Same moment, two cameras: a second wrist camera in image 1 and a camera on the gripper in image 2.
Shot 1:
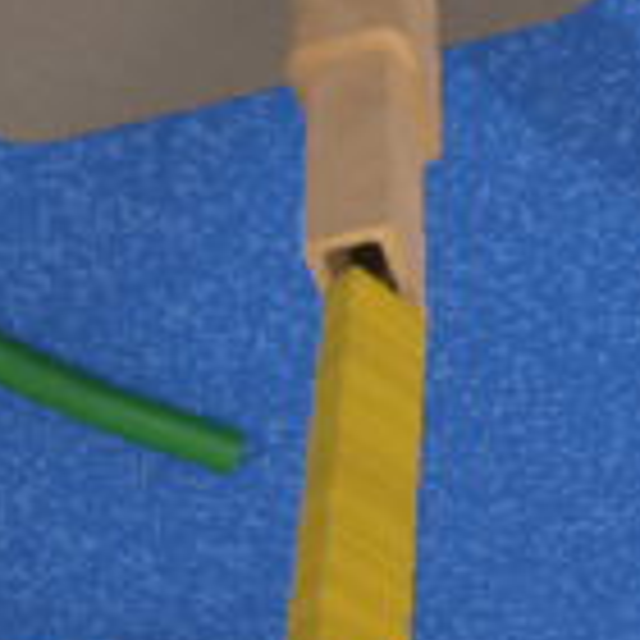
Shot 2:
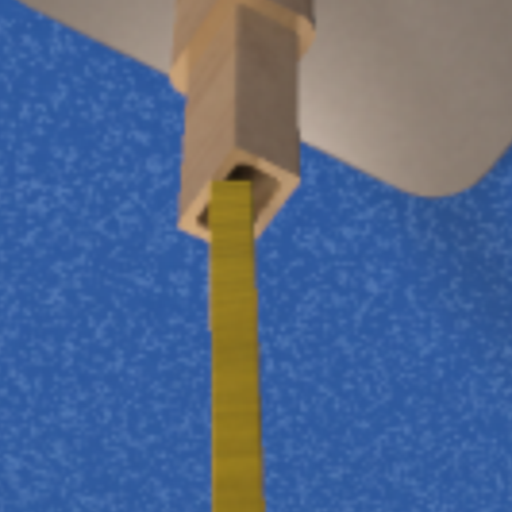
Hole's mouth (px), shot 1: (365, 287)
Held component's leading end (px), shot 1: (375, 306)
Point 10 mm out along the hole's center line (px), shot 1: (364, 364)
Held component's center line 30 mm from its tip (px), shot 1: (354, 560)
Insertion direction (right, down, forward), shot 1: [-0.03, -0.68, 0.74]
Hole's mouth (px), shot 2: (238, 203)
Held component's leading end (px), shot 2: (232, 212)
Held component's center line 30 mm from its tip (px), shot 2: (237, 434)
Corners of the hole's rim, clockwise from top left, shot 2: (239, 162), (282, 182), (237, 242), (195, 223)
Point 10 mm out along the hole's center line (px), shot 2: (237, 265)
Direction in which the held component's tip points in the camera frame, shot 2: [-0.06, -0.69, 0.72]
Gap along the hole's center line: 2.4 mm
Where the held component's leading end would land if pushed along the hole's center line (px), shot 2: (233, 197)
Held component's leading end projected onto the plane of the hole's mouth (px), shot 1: (375, 288)
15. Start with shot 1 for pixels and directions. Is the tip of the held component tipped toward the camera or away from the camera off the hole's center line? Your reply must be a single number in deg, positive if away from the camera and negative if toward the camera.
0
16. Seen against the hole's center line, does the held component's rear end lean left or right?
Left
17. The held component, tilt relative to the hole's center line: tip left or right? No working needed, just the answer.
Right
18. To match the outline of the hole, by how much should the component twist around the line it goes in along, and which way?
Clockwise, 32°.
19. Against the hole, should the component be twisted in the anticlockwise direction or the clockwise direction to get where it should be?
clockwise
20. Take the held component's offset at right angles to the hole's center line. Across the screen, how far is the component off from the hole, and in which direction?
0.9 mm to the right
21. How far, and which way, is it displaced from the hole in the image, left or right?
0.9 mm right
